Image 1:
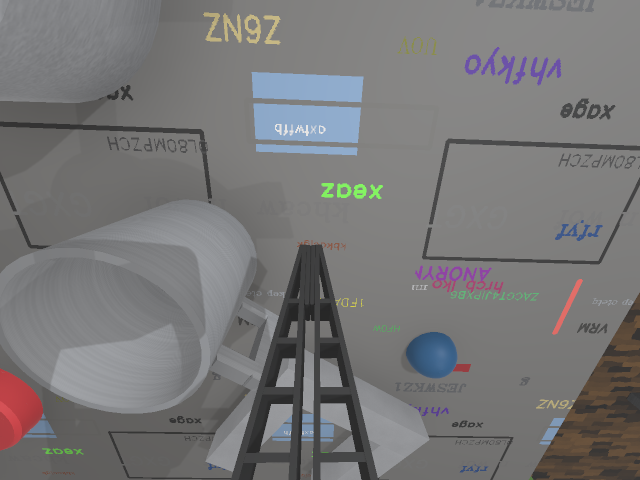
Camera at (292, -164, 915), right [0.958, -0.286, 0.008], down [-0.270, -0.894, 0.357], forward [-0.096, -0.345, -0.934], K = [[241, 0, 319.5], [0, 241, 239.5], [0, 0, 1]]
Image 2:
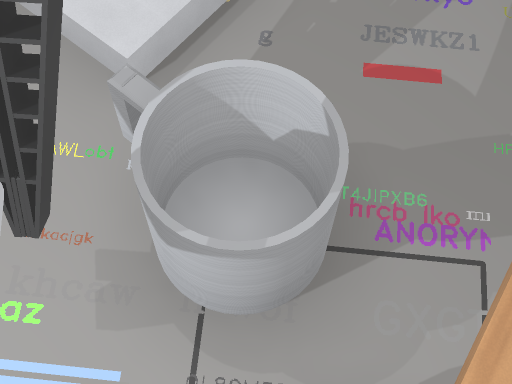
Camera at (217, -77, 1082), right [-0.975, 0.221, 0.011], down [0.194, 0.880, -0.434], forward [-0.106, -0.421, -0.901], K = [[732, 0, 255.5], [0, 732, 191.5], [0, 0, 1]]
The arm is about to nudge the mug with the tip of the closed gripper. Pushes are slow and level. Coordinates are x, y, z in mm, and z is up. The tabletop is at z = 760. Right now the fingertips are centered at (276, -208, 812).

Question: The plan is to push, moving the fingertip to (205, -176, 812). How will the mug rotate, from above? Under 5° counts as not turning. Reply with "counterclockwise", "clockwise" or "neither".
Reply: counterclockwise
